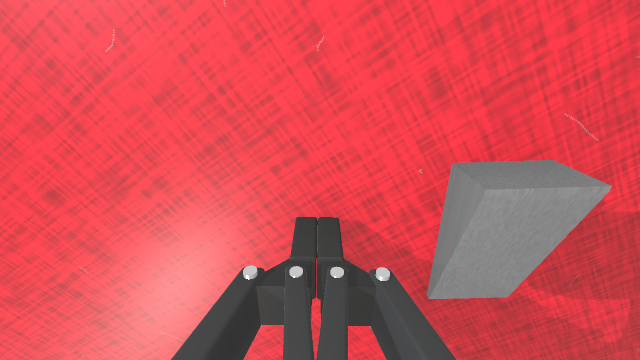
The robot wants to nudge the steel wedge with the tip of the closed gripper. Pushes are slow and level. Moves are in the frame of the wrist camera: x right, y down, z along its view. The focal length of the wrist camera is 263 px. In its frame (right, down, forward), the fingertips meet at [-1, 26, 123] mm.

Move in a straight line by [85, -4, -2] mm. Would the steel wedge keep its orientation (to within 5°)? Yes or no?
Yes

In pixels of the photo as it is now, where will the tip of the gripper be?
[500, 228]

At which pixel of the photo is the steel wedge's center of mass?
[497, 229]
